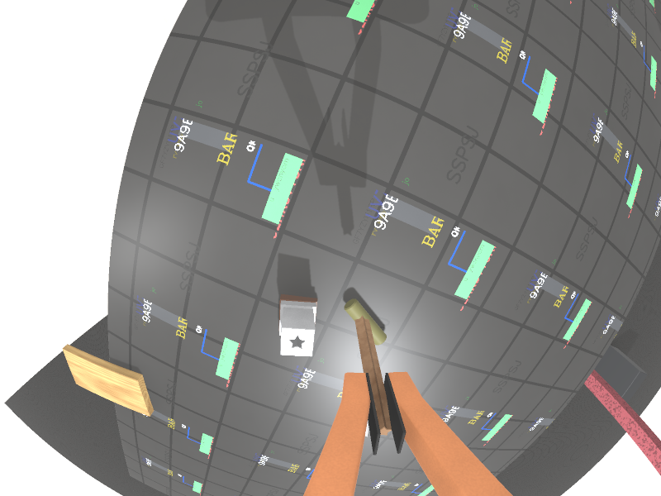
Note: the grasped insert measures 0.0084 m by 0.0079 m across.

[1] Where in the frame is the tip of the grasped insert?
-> (361, 321)
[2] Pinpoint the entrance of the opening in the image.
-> (297, 342)
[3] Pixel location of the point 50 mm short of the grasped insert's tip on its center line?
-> (375, 390)
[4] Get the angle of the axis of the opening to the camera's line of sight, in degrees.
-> 35°
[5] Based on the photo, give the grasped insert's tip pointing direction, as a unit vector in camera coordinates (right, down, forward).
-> [-0.04, -0.43, 0.90]
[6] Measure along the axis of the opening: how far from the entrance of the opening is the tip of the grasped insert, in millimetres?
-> 12 mm
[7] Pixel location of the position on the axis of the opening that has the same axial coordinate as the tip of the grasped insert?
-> (297, 354)
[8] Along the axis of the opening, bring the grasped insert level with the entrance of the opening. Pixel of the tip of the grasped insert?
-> (357, 310)
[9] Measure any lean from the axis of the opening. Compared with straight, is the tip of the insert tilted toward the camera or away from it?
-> The tip is tilted 8° toward the camera.
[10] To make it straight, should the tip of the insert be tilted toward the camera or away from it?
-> The tip should be tilted 8° away from the camera.
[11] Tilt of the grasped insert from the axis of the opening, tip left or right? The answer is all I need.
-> right
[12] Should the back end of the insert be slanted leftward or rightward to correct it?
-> It should be slanted rightward.
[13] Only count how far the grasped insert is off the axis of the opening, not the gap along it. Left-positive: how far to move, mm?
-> 41 mm
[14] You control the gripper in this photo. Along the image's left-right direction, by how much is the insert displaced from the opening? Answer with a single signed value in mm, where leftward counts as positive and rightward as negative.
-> -41 mm
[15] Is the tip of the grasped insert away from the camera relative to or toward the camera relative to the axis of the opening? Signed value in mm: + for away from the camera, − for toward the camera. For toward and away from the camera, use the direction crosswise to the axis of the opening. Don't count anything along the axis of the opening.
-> -17
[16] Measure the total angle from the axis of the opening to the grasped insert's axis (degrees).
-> 9°
